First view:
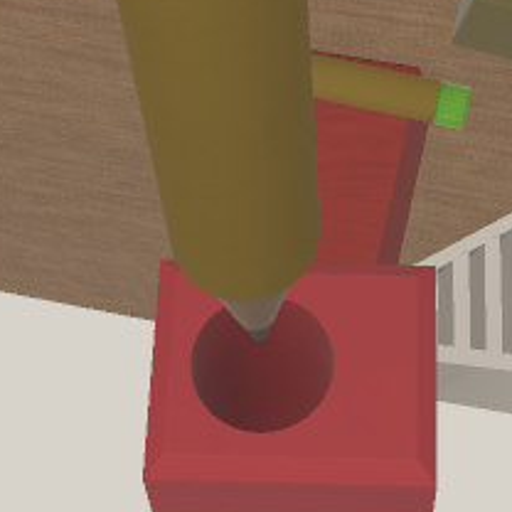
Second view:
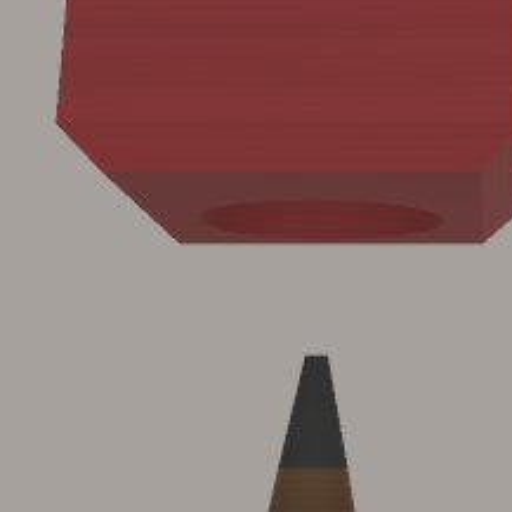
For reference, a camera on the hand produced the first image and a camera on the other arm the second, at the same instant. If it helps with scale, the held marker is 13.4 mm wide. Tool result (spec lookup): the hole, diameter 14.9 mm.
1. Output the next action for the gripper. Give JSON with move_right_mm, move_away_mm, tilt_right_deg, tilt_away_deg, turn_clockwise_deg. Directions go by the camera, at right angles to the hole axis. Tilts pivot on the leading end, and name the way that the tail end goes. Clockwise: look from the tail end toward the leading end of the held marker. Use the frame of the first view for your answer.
{"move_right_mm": 0.0, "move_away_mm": 0.0, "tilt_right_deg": 1, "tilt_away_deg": 0, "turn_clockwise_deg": 0}
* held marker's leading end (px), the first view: (259, 334)
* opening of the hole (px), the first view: (262, 362)
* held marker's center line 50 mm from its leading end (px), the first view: (226, 95)
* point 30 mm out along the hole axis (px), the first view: (250, 243)
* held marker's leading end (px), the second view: (316, 355)
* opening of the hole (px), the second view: (321, 220)
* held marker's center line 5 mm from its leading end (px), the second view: (313, 445)
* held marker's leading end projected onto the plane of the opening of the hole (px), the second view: (321, 220)
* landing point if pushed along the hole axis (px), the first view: (262, 362)
